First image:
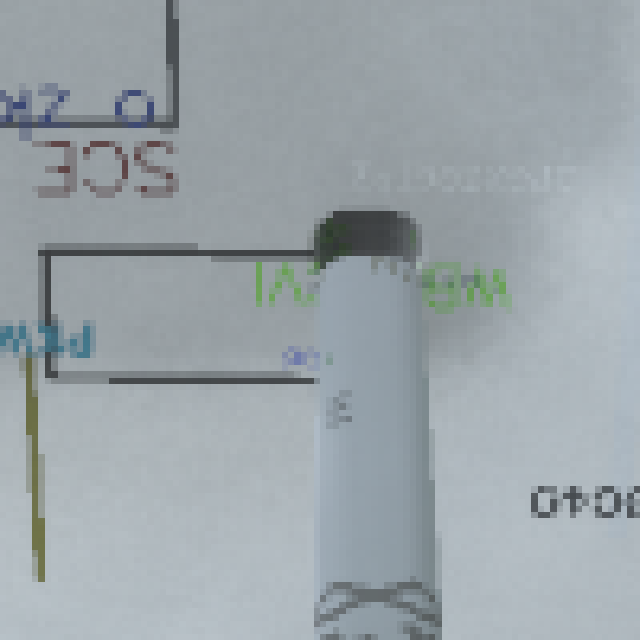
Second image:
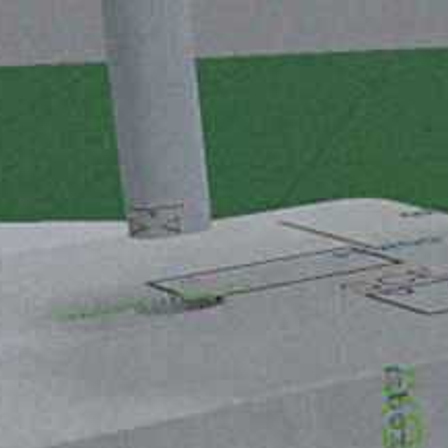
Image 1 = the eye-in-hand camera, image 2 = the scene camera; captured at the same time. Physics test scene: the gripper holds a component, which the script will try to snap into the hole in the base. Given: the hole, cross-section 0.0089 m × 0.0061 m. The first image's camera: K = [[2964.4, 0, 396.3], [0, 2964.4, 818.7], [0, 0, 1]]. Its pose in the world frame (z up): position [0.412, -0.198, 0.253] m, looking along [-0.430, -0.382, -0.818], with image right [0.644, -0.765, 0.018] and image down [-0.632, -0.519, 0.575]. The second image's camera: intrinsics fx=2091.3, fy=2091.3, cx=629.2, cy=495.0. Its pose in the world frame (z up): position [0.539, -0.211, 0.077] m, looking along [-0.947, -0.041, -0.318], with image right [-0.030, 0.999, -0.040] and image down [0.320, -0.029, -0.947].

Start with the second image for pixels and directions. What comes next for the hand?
It's lined up and straight, so slide it straight in.
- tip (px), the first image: x=369, y=289
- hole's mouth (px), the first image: x=367, y=247
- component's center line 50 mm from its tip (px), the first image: x=377, y=619
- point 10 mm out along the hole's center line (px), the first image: x=369, y=301
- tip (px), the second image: x=170, y=231
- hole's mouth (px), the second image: x=180, y=305
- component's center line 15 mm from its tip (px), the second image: x=153, y=77
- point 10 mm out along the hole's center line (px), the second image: x=168, y=205
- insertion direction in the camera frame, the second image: [0.04, 0.95, 0.32]
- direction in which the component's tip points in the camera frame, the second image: [0.04, 0.95, 0.32]
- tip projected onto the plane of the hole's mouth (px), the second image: x=178, y=304
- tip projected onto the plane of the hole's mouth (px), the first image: x=368, y=250
